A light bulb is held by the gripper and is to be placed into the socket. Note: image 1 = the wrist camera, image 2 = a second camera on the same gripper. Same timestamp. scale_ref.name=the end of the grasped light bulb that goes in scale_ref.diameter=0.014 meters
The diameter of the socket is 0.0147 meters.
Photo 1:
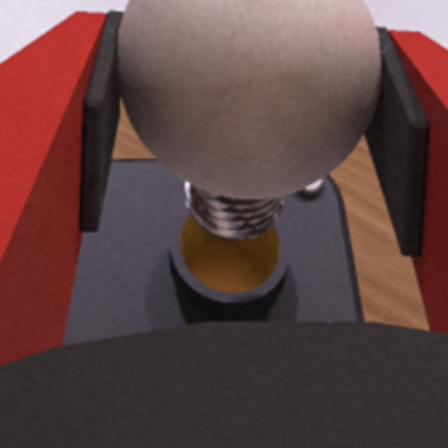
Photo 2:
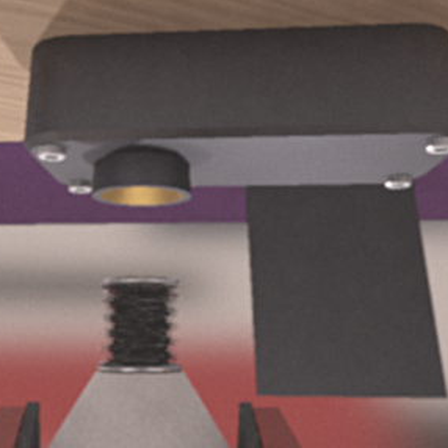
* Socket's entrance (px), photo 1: x=229, y=243
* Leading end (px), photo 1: x=234, y=196
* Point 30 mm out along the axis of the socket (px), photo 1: x=239, y=133
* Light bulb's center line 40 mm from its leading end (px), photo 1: x=250, y=22
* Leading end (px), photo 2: x=140, y=279
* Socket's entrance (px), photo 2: x=141, y=196
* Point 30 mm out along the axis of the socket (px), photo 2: x=139, y=384
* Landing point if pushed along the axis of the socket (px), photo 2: x=141, y=196
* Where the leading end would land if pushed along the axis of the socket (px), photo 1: x=229, y=244
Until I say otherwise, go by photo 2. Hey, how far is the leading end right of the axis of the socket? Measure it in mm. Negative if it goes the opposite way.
0.0
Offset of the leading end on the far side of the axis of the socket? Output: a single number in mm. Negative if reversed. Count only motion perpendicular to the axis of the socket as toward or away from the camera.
-0.2
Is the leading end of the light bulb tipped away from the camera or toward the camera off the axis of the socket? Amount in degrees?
0°
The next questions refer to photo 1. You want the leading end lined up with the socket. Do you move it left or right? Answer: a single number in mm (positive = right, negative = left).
0.0
